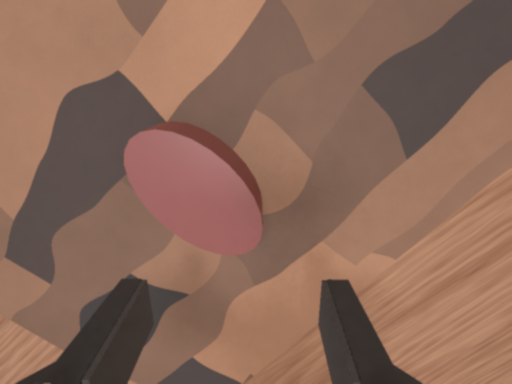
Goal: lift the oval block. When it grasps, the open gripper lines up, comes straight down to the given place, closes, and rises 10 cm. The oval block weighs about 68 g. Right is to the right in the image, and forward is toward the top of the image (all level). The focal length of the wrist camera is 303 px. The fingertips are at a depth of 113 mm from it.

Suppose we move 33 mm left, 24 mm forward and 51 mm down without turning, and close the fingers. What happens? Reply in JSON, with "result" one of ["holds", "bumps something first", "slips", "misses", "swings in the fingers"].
{"result": "bumps something first"}

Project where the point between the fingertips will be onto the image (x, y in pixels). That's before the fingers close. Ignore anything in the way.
(177, 194)

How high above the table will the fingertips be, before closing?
16 mm

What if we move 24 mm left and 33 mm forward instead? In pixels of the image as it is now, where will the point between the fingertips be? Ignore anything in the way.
(162, 222)

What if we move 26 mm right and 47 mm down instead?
(292, 240)

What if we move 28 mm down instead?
(239, 260)

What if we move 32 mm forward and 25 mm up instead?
(224, 268)

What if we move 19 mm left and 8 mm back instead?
(187, 317)

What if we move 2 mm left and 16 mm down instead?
(232, 275)

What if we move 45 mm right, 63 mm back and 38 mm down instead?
(323, 348)
